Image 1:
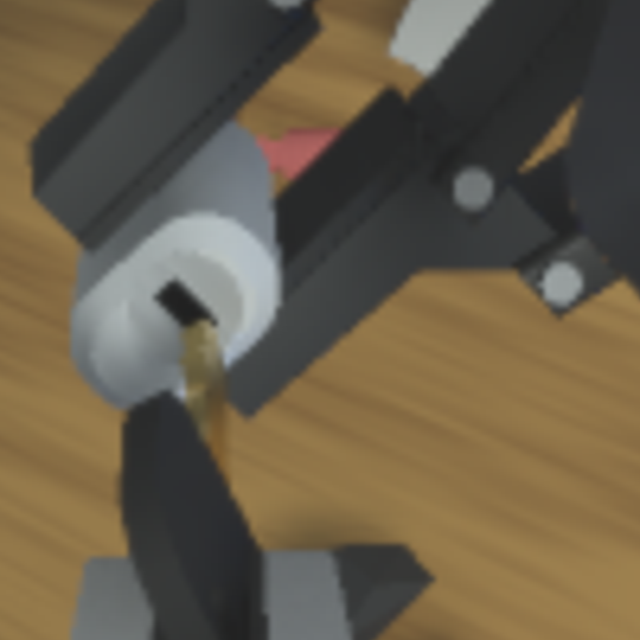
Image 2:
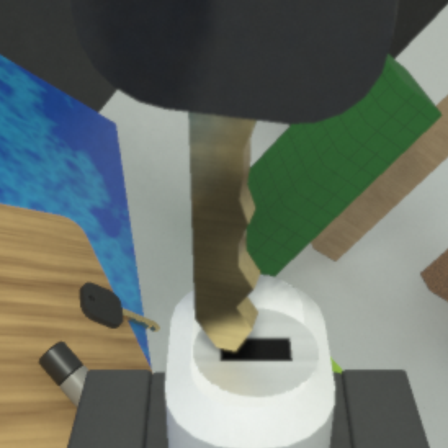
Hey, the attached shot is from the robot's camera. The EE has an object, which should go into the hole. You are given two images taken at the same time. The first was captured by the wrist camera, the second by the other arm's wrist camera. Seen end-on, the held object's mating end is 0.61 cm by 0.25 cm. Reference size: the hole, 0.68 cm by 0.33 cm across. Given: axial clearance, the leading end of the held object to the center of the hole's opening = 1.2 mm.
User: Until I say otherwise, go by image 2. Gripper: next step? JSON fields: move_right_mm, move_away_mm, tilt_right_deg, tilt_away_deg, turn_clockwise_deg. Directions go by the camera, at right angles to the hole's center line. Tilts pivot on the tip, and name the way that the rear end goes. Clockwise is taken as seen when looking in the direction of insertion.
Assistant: {"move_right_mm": 2.5, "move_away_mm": 0.0, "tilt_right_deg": 0, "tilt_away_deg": 0, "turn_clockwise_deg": -15}
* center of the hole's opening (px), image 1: [186, 309]
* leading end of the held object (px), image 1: [201, 332]
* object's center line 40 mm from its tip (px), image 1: [202, 591]
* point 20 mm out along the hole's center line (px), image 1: [184, 420]
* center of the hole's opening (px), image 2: [255, 349]
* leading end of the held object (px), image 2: [229, 340]
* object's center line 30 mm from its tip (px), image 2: [230, 38]
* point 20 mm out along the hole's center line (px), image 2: [260, 169]
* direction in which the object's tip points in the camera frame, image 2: [0.00, 0.85, 0.53]
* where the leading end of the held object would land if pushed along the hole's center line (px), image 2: [229, 349]
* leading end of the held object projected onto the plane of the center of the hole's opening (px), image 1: [201, 326]

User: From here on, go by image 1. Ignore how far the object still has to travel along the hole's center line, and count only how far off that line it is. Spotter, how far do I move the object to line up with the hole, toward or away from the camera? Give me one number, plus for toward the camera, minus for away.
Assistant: +1.9 mm

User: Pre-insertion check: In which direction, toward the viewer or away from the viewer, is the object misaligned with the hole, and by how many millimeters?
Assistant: Away from the viewer, 1.9 mm
